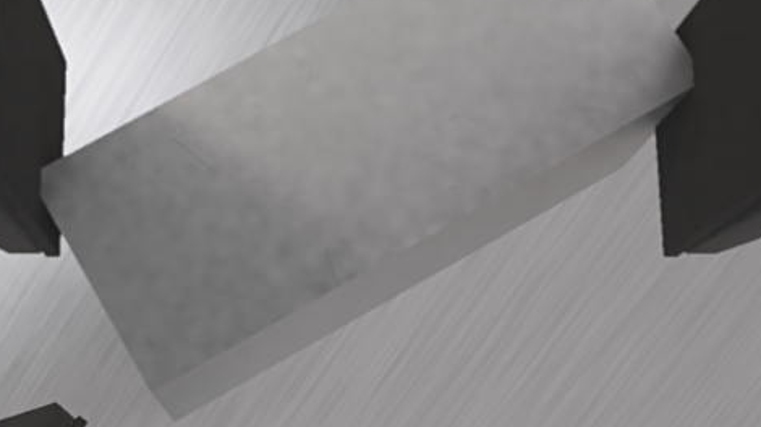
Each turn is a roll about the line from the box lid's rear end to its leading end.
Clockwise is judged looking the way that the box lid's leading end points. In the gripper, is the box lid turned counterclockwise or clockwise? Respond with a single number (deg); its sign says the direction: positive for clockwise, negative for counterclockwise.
-30
